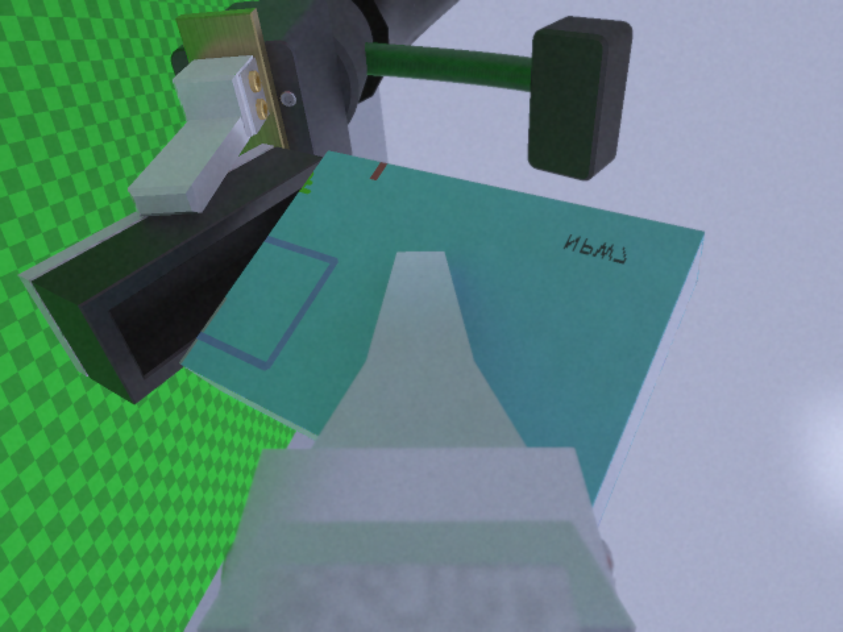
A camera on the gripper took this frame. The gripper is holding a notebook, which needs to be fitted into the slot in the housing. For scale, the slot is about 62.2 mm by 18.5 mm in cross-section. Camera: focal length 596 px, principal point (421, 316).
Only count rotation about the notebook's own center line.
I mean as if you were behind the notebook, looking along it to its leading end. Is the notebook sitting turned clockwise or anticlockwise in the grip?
anticlockwise
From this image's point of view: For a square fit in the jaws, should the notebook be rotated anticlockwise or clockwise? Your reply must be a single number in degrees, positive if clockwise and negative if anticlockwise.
31.2
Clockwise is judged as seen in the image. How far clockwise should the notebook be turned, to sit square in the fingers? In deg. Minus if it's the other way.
31.2
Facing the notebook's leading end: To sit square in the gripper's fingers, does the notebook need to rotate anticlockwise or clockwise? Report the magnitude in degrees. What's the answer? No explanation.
anticlockwise, 31.2°
